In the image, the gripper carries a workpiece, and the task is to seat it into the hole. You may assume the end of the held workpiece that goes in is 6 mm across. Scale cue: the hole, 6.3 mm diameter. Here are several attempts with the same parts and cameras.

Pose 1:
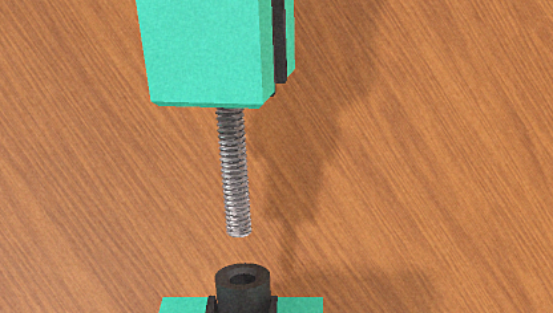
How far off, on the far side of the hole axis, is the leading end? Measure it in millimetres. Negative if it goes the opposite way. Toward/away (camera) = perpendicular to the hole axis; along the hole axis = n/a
0.0
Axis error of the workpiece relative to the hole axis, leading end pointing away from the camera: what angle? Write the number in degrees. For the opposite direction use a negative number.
0
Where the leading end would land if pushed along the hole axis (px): [242, 275]
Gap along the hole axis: 11.2 mm

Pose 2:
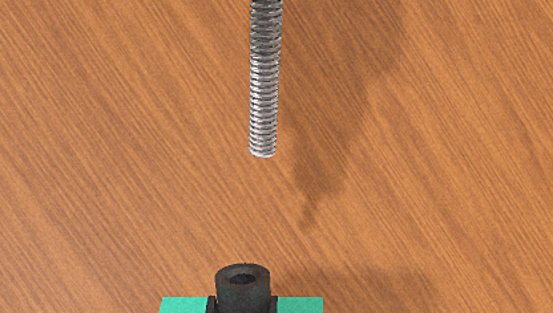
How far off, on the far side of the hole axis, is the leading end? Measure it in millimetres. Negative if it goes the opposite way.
-1.2
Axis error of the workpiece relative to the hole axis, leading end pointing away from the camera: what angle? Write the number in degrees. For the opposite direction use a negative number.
12
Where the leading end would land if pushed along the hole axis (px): [268, 276]
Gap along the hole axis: 29.9 mm

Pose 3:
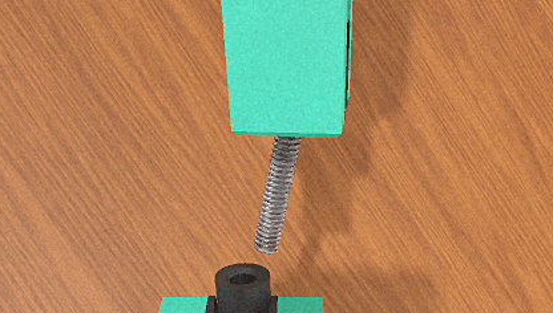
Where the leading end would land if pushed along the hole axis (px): [266, 274]
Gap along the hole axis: 7.1 mm

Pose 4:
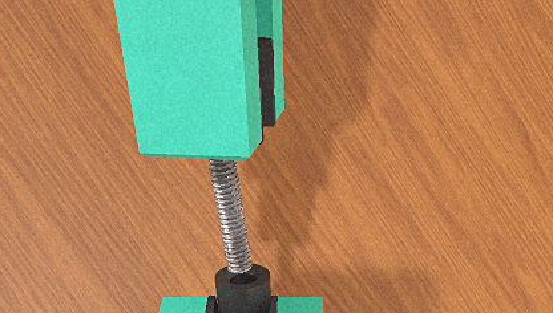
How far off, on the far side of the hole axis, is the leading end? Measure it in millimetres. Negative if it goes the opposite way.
-2.1
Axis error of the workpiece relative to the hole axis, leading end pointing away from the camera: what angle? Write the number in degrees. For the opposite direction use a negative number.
1
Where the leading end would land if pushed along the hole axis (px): [240, 280]
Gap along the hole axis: 3.3 mm

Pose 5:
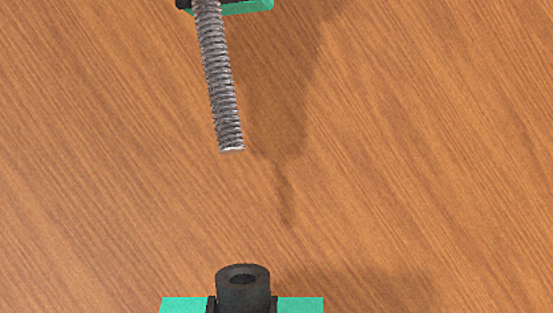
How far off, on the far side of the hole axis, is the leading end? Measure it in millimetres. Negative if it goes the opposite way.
0.0
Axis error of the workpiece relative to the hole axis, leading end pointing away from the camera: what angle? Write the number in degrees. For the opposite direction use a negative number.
-26
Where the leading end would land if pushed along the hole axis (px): [242, 275]
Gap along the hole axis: 29.7 mm

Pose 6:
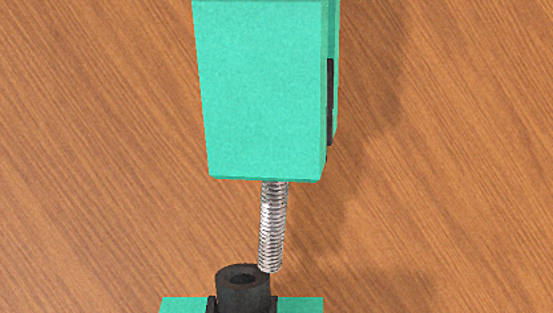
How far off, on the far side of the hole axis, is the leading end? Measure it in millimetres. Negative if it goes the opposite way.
2.7
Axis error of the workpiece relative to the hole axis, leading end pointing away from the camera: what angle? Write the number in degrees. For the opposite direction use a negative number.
13
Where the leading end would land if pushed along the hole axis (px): [269, 268]
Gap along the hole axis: 0.8 mm

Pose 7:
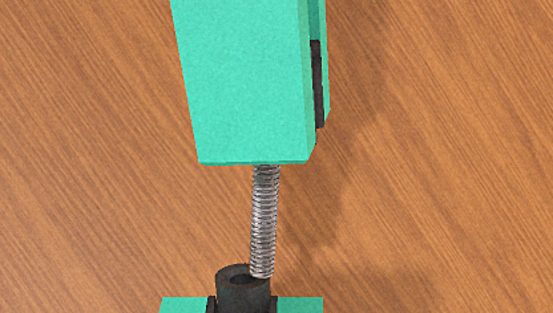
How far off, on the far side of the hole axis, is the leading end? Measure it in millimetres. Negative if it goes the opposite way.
-3.8
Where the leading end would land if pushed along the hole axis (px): [261, 282]
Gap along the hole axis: 2.5 mm

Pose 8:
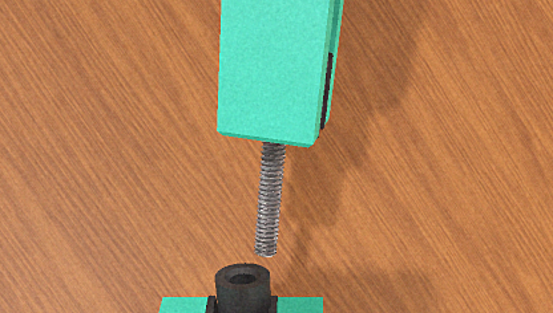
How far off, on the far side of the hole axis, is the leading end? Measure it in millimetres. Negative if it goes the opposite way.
10.3
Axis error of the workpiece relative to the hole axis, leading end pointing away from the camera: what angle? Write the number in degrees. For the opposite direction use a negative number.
-4
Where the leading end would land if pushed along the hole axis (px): [265, 255]
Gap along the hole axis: 0.5 mm
